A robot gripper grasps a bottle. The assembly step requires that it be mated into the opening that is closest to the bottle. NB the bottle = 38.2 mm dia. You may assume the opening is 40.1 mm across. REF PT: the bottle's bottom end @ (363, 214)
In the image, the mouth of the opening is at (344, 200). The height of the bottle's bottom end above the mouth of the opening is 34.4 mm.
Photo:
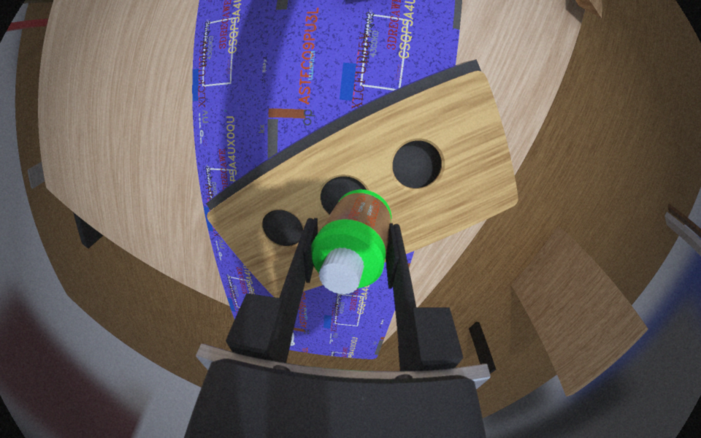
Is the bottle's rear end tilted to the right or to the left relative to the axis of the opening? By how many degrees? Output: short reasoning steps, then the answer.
Leading end at (363, 214)
50 mm back along its center line: (346, 259)
If it were straight, that would be at (363, 262)
The difference has a component of 17.5 px to the left
At about 1.99 px/mm, that's 17.5 / 1.99 = 8.8 mm
Its rear end leans asin(8.8 / 50) = 10° that way, so its leading end points to the right
Answer: 10° left
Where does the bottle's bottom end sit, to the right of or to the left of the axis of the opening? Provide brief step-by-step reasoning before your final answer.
Leading end at (363, 214), opening at (344, 200)
Gap along the axis ≈ 34.4 mm
Pushed straight in, it lands at (363, 194)
Its miss has a component of 18.8 px to the right
Scale that way ≈ 1.24 px/mm
Offset = 18.8 / 1.24 = 15.2 mm
Answer: Right
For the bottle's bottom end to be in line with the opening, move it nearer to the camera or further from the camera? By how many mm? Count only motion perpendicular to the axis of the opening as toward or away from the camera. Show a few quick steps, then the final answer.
Leading end at (363, 214), opening at (344, 200)
Gap along the axis ≈ 34.4 mm
Pushed straight in, it lands at (363, 194)
Its miss has a component of 7.3 px nearer to the camera
Scale that way ≈ 1.13 px/mm
Offset = 7.3 / 1.13 = 6.5 mm
Answer: 6.5 mm further
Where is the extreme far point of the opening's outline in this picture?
(342, 221)
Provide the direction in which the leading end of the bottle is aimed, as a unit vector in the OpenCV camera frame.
[0.22, -0.47, 0.86]
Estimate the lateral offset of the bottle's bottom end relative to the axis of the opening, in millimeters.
16.5
